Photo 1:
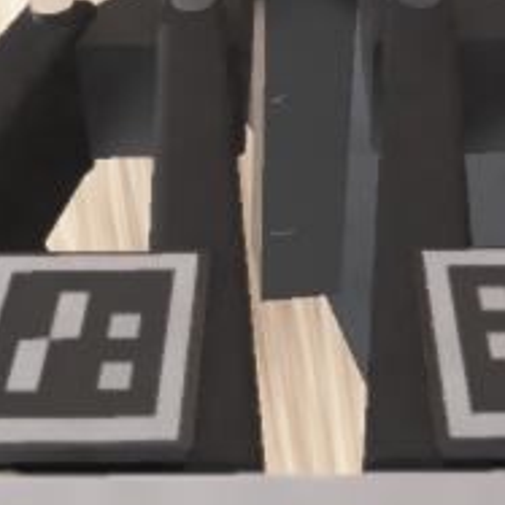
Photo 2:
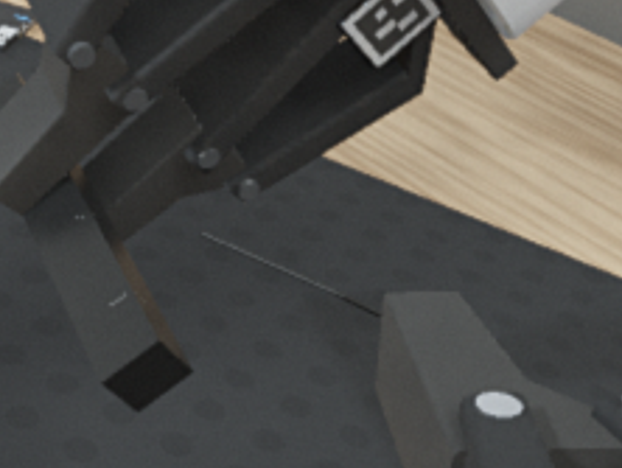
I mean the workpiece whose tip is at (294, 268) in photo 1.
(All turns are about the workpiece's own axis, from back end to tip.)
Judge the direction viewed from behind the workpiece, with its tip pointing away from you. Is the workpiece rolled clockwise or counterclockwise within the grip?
Counterclockwise

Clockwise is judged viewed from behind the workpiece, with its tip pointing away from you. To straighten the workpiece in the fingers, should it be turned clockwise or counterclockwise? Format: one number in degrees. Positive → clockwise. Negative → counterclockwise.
9

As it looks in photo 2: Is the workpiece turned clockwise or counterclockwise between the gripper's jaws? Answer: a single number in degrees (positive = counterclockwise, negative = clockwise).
-9

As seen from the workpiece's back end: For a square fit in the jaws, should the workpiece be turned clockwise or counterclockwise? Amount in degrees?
Clockwise, 9 deg

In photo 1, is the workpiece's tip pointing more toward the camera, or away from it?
Away
